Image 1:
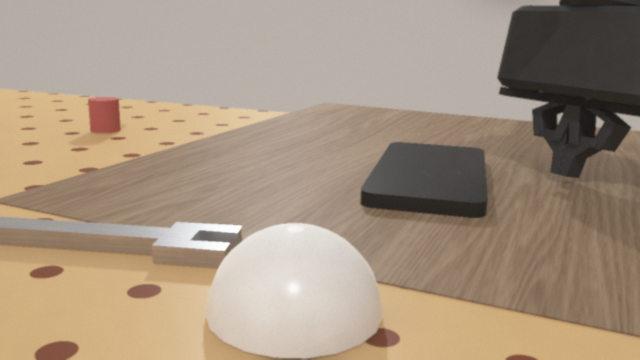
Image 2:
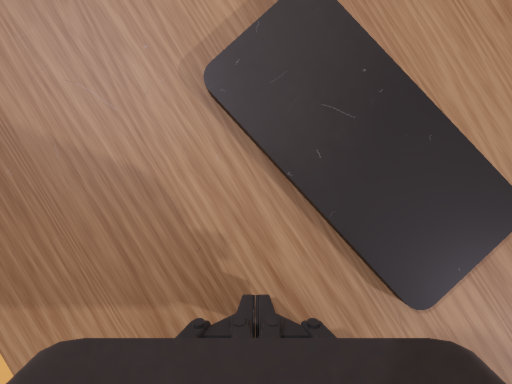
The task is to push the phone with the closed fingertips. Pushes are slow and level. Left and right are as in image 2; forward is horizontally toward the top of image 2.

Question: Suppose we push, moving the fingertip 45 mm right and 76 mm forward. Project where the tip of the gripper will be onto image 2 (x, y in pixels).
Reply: (353, 146)

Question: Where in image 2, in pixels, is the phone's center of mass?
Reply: (360, 144)

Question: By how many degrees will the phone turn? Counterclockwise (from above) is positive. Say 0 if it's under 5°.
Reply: 0

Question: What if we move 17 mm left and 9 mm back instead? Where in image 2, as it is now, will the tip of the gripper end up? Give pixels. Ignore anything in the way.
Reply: (218, 329)

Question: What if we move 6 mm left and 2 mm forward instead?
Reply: (241, 305)
